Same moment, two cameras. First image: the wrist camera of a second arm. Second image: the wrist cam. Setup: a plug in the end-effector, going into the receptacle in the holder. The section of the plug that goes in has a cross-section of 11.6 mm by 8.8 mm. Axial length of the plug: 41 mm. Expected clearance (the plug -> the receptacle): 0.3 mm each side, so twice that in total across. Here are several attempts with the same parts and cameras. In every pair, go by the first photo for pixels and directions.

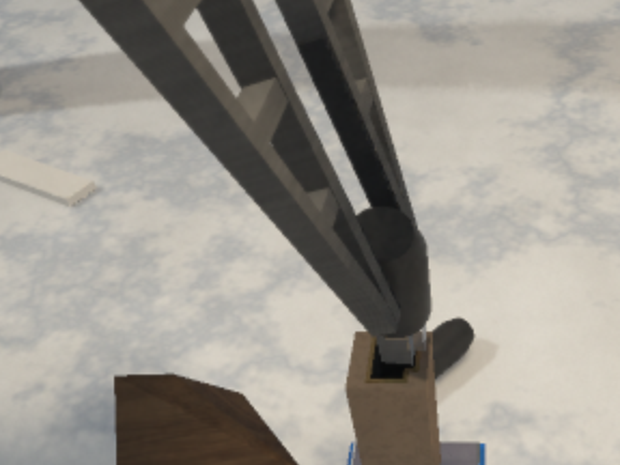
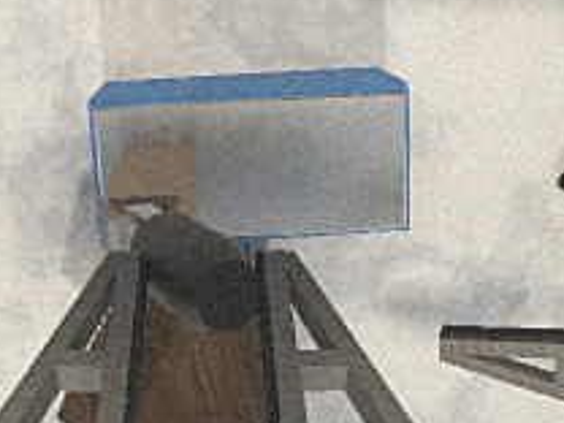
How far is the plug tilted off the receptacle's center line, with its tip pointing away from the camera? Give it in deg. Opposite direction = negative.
22.9
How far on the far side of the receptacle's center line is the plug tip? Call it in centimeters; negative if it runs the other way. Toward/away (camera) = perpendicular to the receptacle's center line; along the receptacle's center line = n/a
0.1
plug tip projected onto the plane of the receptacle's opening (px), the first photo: (402,353)
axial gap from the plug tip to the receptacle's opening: 0.4 cm

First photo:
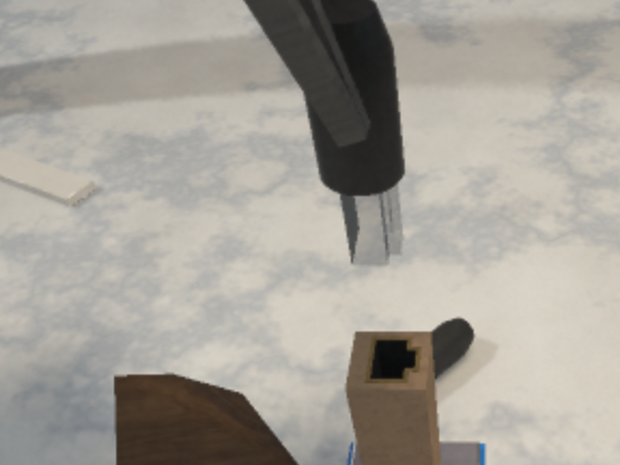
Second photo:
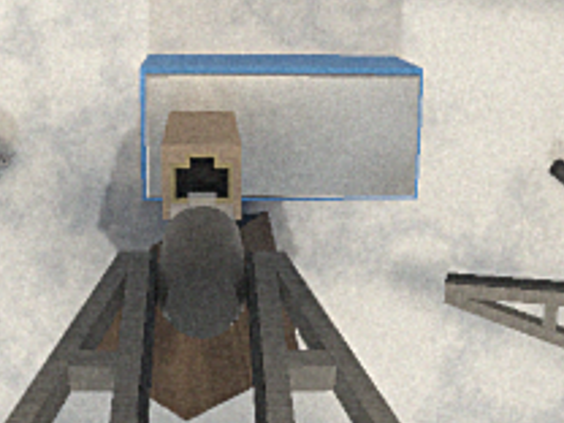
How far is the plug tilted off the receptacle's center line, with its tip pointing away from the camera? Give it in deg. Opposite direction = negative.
0.0
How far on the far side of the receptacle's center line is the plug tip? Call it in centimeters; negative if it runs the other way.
0.0
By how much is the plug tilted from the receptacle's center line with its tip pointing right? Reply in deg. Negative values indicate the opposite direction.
0.0
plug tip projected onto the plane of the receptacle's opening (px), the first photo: (389,359)
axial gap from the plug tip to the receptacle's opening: 2.9 cm

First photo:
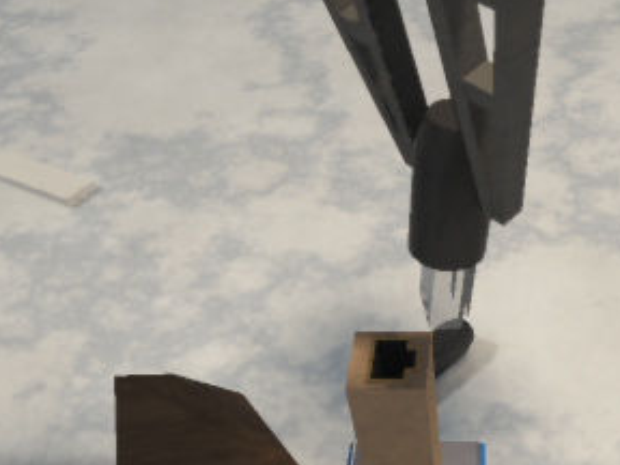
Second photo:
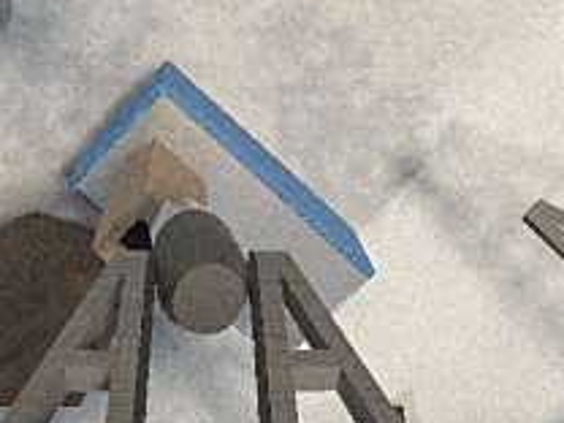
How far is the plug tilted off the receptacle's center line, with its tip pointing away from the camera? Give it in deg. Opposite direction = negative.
1.2
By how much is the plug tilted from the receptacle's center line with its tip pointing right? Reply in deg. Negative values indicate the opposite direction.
-7.4
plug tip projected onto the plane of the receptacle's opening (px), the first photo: (443,357)
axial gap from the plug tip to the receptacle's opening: 1.3 cm

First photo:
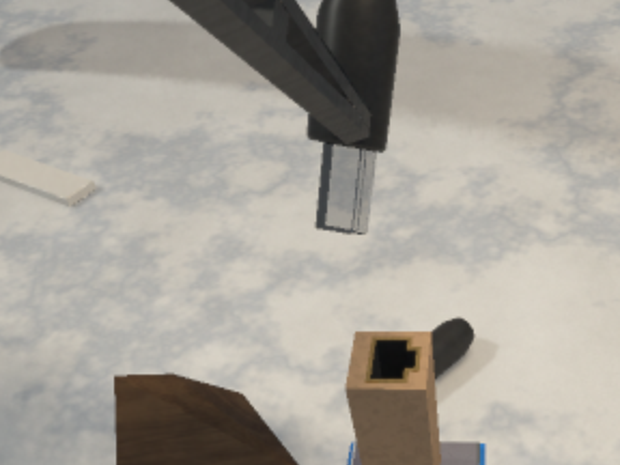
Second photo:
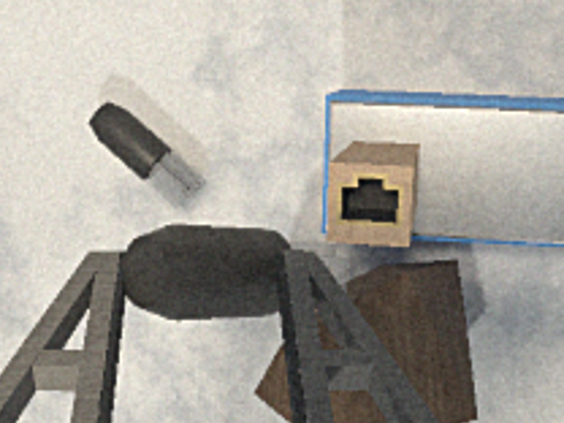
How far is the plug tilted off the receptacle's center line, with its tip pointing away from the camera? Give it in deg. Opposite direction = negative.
-30.1
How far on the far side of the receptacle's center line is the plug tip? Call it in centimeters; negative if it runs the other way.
0.7
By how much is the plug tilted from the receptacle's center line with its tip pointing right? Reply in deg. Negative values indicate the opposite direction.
-16.2
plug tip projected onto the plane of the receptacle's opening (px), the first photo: (358,342)
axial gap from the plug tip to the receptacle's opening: 2.9 cm

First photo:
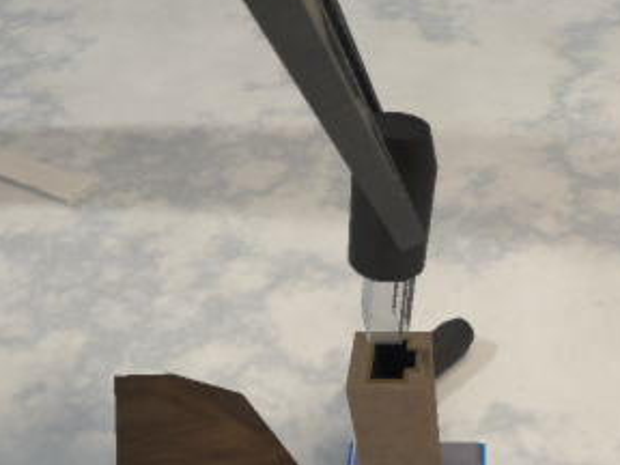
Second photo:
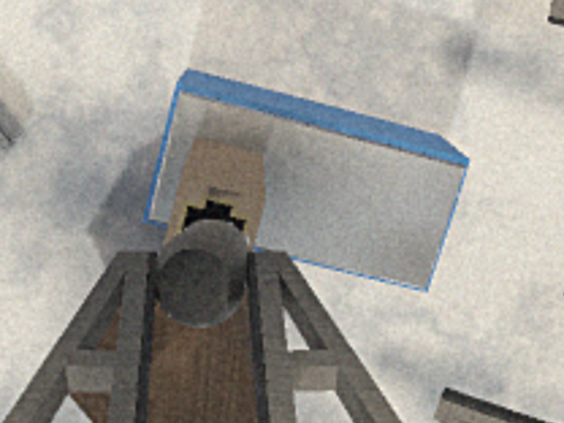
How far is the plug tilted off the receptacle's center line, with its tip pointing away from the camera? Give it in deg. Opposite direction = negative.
-3.5
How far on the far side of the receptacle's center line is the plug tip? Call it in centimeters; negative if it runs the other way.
-0.2
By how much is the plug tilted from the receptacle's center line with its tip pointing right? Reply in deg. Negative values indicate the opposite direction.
-10.8
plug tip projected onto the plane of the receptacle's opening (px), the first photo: (386,365)
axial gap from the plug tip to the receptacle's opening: 1.1 cm

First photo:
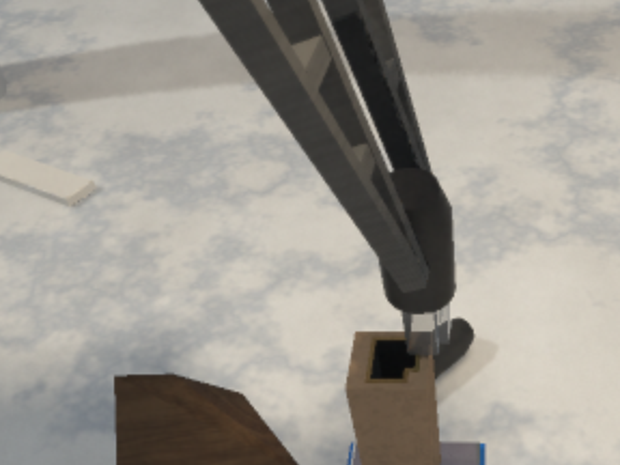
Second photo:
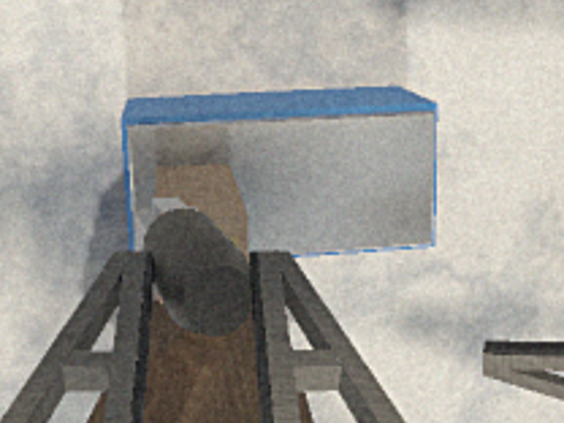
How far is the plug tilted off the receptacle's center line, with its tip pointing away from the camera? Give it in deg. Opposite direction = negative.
10.4
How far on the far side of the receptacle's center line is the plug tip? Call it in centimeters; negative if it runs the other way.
0.6
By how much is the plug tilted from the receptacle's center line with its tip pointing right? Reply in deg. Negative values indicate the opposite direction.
1.3
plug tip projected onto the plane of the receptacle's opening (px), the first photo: (425,337)
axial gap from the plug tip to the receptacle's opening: 0.1 cm
